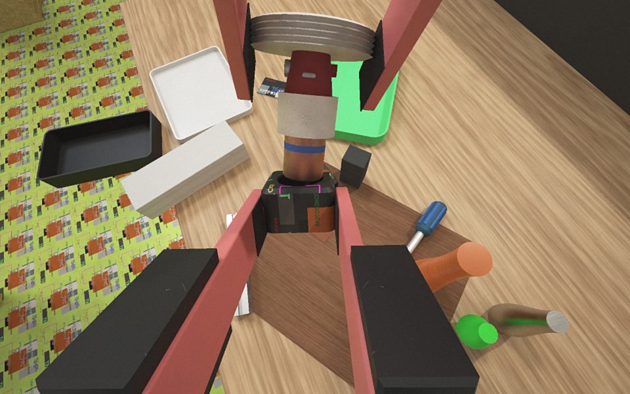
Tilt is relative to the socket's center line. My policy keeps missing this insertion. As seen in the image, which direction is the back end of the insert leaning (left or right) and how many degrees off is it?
Right, 6.8 degrees
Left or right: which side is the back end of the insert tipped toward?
Right
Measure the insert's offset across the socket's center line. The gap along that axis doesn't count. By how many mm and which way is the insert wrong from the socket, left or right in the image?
1.4 mm right
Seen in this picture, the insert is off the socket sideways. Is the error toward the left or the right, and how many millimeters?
Toward the right, 1.4 mm
